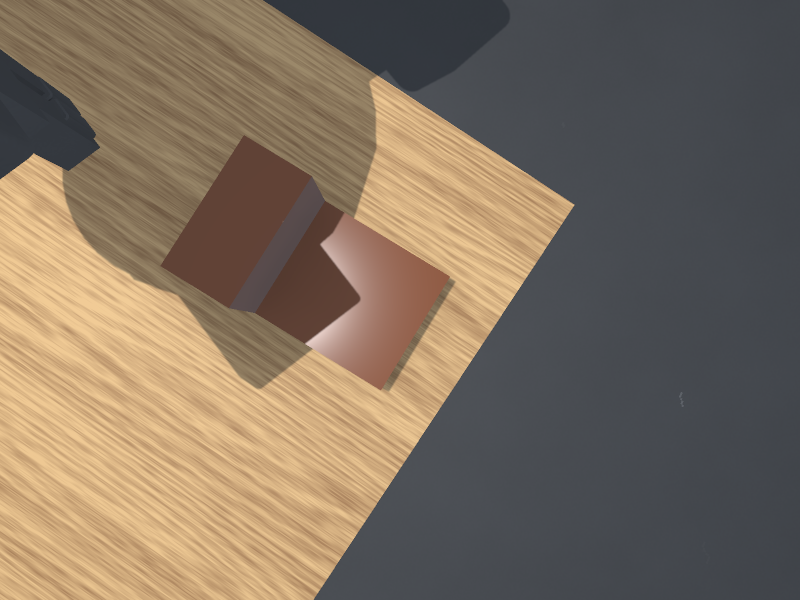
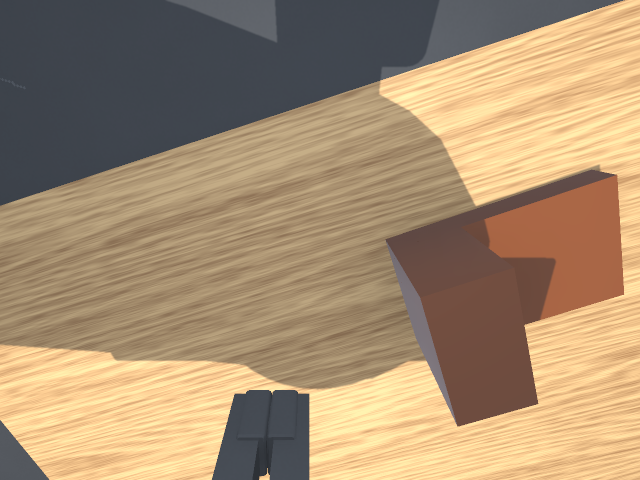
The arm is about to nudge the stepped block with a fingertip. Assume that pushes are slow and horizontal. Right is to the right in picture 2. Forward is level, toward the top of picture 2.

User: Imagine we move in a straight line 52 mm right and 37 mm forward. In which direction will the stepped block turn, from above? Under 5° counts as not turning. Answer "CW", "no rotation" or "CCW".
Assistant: CW
